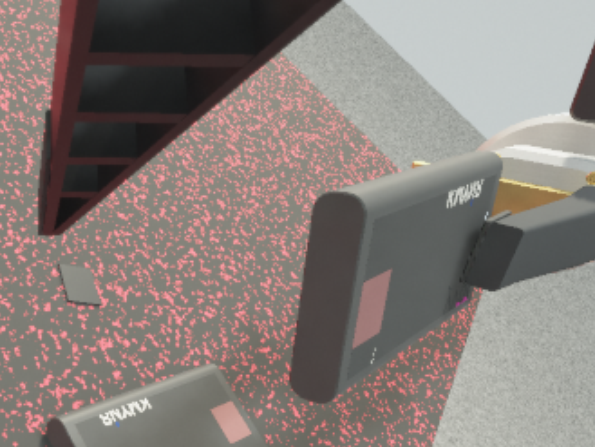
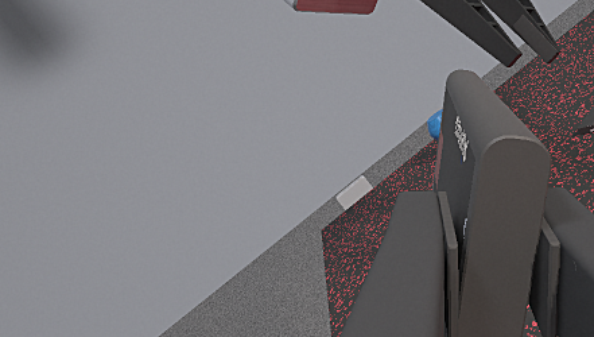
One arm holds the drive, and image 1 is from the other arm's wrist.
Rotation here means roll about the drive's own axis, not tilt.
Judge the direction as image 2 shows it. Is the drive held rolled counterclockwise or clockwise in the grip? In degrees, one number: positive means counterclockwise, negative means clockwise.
-8.3
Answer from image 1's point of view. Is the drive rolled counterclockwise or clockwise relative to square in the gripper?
counterclockwise
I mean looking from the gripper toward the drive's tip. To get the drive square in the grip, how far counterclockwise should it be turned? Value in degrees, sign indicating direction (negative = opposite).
8.3
